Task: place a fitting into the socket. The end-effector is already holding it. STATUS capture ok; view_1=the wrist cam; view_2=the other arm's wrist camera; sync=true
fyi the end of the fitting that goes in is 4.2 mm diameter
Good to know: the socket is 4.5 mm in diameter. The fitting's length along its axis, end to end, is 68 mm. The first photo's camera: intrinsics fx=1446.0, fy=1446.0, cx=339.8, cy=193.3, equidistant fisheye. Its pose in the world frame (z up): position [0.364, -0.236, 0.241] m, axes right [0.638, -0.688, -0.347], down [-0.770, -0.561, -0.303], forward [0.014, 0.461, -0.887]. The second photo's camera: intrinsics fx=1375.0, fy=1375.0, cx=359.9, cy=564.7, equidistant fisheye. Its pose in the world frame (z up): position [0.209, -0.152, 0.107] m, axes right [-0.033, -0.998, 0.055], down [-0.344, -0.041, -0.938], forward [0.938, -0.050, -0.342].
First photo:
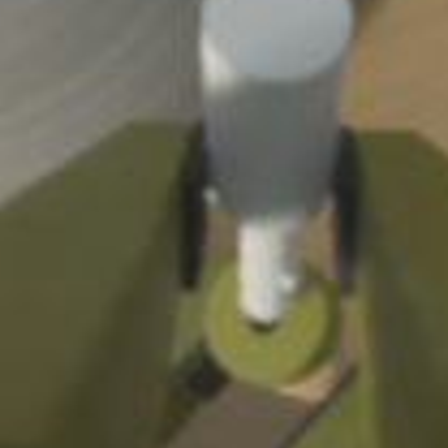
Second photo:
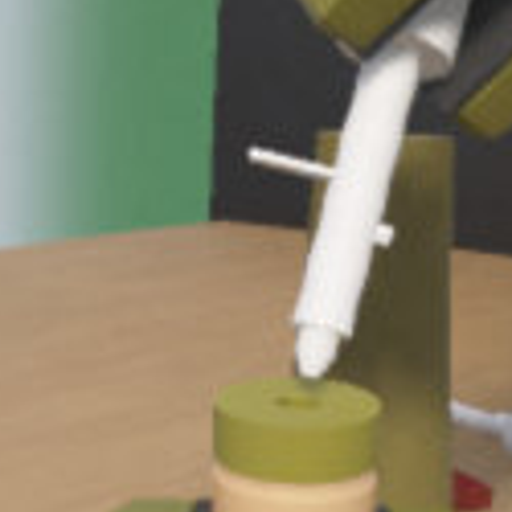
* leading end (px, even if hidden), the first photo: [266, 310]
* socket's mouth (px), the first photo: [264, 316]
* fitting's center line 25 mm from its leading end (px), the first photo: [269, 228]
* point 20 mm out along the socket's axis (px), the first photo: [189, 287]
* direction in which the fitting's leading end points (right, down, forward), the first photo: [-0.06, 0.44, 0.90]
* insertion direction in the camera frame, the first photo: [0.39, 0.24, 0.89]
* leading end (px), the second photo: [308, 376]
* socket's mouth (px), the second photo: [297, 401]
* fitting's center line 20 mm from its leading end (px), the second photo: [355, 198]
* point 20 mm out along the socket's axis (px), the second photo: [307, 211]
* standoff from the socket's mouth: 2 mm
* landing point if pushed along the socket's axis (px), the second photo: [307, 398]
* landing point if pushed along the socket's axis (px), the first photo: [274, 313]
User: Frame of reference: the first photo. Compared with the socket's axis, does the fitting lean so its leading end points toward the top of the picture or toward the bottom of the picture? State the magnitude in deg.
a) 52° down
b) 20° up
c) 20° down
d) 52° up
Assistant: c
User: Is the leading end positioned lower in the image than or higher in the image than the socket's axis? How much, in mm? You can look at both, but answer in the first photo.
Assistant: 1 mm higher
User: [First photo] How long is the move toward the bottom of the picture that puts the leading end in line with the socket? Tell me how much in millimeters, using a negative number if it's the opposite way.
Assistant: +1
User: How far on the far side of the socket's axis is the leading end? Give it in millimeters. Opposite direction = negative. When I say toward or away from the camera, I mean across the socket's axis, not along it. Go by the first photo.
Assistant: -1
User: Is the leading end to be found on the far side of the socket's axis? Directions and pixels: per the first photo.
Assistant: no
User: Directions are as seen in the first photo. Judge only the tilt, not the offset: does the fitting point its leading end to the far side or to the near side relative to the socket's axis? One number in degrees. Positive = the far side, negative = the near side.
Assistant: +20
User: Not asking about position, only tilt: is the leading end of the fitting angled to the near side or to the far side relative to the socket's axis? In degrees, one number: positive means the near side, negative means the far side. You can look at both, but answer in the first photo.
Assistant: -20
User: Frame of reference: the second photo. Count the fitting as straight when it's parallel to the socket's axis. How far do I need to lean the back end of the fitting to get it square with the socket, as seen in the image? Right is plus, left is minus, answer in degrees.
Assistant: -12°
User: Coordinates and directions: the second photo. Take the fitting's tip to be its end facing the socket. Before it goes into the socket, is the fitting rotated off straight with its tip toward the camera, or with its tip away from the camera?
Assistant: It's rotated with its tip toward the camera.
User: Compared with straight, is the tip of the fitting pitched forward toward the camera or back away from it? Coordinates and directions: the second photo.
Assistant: The tip is pitched forward toward the camera.
